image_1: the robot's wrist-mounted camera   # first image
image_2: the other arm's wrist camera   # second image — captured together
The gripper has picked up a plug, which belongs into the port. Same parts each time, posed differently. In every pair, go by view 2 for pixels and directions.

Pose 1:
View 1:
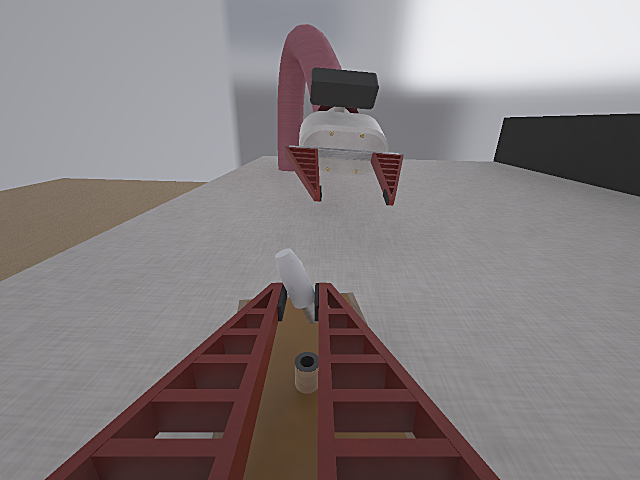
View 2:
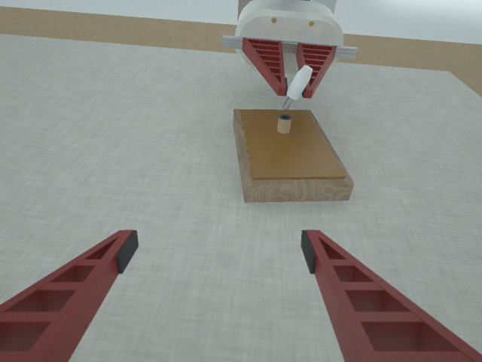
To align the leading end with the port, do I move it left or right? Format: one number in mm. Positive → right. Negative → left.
+1

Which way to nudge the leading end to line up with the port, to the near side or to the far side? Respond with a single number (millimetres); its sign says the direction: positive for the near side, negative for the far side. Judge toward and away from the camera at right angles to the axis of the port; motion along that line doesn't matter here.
-11
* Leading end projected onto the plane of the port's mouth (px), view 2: [282, 123]

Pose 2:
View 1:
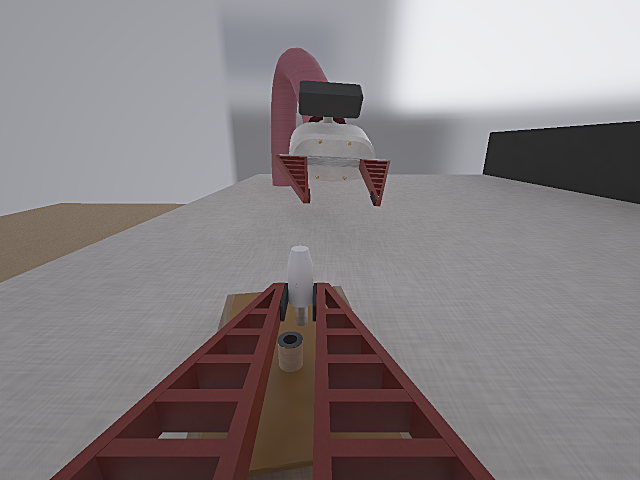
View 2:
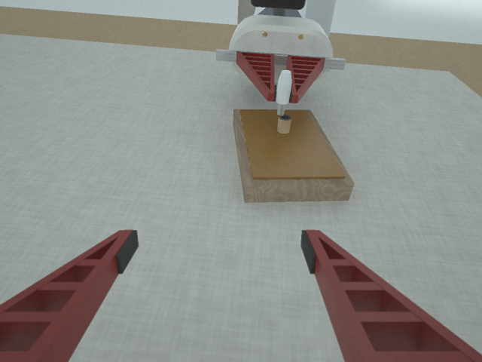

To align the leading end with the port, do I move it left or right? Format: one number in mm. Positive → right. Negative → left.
+4

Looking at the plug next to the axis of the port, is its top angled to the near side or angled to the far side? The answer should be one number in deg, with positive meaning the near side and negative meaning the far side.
0.0

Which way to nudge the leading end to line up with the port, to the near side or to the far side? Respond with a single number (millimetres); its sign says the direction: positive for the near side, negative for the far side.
-5
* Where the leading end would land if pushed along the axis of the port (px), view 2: [279, 119]

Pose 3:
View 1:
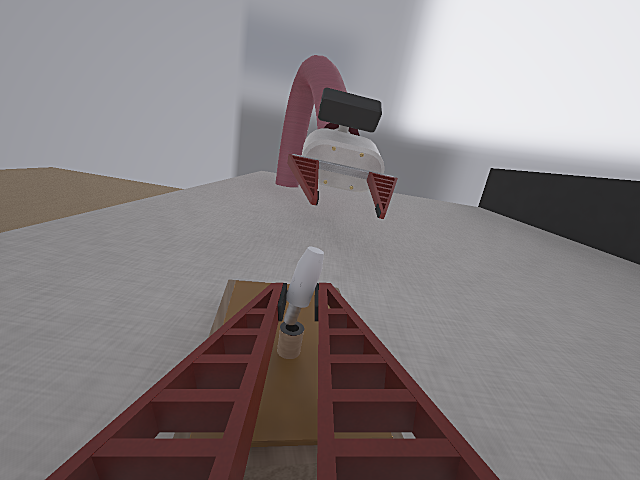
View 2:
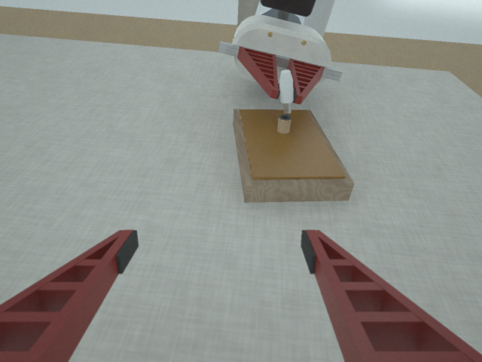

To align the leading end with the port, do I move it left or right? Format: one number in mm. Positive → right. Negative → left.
-1

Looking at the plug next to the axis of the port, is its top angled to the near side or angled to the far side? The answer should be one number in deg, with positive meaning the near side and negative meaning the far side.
+2.8

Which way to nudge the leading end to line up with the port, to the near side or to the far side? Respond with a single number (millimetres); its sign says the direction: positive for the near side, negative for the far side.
+1
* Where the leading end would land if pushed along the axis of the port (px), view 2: [287, 116]
